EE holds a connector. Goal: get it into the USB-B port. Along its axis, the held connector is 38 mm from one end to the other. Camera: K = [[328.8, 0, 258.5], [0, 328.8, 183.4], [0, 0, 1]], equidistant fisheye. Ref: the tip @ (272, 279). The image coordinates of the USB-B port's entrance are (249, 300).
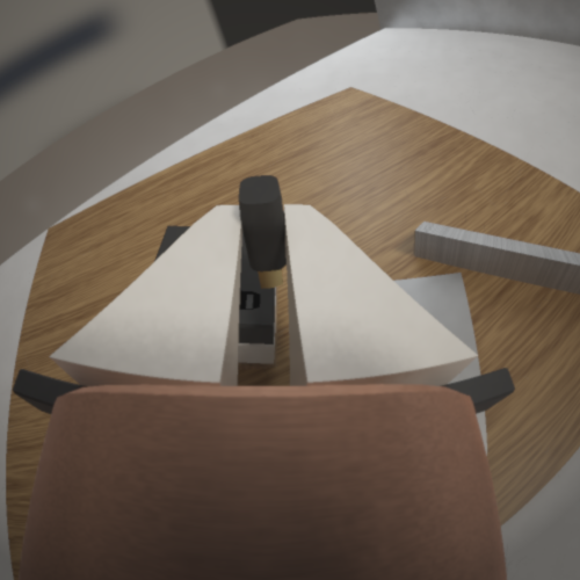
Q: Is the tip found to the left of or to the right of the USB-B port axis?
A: Right

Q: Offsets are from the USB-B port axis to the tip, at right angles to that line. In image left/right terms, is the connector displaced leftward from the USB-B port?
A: No

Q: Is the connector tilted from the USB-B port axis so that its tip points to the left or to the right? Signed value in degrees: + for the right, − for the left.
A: 6.2

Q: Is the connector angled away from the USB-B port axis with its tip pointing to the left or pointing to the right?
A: Right

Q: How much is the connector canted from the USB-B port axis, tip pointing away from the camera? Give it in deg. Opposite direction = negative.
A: -0.6

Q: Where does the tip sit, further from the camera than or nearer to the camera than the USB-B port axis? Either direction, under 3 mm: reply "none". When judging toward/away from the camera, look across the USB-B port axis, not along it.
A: none
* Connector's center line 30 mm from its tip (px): (262, 211)
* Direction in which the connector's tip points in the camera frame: [0.12, 0.82, 0.56]
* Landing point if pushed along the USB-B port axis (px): (271, 299)
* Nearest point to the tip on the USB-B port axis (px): (248, 280)
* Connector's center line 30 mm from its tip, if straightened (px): (273, 211)
